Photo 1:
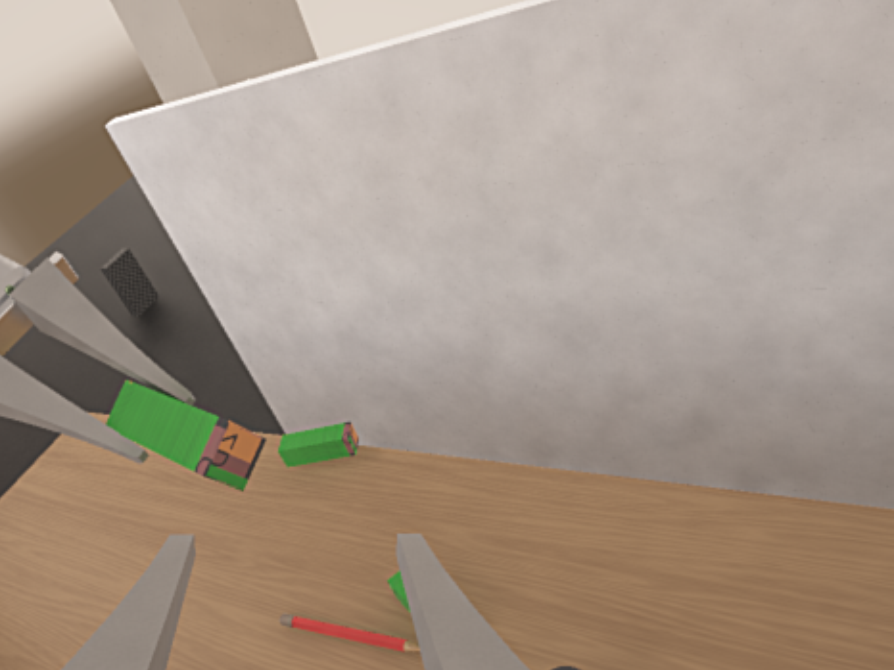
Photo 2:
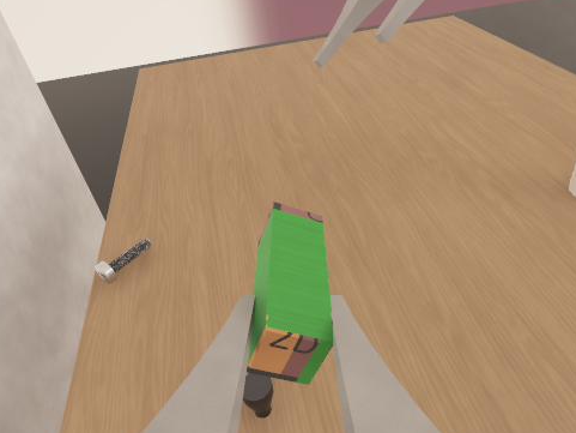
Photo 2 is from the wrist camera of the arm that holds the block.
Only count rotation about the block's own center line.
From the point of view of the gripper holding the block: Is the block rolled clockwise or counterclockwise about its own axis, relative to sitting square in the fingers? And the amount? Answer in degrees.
Clockwise, 19.2 degrees
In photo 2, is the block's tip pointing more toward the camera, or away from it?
Away
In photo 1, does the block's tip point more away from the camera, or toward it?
Toward
